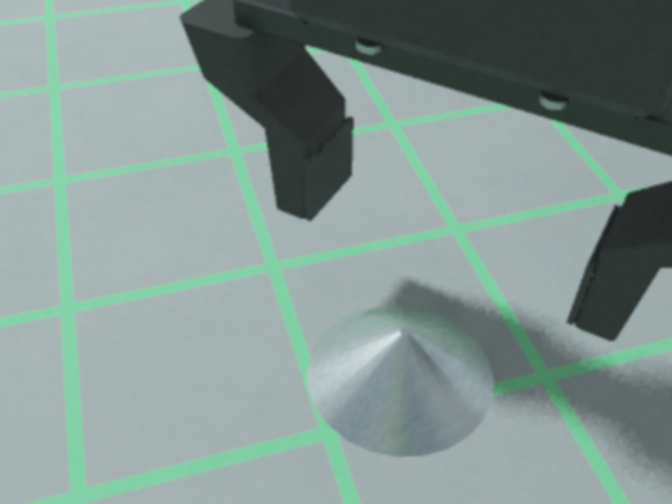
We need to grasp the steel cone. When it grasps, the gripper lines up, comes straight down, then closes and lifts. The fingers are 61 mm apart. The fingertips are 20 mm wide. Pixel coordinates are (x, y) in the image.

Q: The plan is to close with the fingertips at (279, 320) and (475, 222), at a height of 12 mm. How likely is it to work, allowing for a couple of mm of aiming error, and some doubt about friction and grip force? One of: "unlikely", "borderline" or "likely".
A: unlikely
